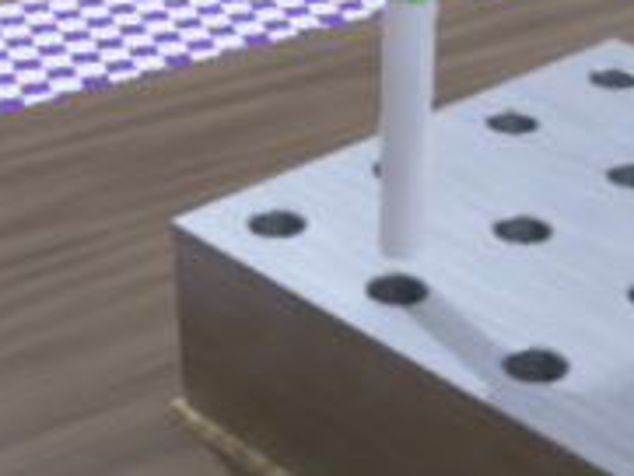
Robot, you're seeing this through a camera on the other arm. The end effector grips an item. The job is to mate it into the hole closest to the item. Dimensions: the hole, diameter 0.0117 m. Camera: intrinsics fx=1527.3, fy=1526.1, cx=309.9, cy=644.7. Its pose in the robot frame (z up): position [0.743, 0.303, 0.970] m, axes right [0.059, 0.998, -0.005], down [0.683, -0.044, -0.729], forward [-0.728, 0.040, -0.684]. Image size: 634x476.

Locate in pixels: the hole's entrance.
(397, 288)

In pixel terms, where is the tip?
(401, 250)

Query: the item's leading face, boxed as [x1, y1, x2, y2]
[380, 240, 422, 261]

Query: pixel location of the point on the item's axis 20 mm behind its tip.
(404, 148)

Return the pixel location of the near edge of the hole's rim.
(397, 304)

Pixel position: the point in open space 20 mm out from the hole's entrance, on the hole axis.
(401, 189)

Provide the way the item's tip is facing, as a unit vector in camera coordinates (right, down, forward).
[0.01, 0.73, 0.68]

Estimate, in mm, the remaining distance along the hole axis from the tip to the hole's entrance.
7.3 mm

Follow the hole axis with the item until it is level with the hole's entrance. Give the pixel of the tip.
(400, 285)

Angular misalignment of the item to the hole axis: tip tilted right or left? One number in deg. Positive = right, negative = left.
0

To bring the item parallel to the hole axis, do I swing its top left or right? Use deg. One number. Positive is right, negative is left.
0

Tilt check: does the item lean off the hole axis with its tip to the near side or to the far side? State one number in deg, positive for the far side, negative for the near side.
0

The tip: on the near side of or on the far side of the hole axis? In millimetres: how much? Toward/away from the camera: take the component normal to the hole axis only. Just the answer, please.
1.3 mm to the far side

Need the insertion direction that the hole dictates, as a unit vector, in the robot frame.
[0.00, 0.00, -1.00]

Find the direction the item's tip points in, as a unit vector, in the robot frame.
[0.00, 0.01, -1.00]

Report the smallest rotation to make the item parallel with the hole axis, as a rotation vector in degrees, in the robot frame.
[0, 0, 0]
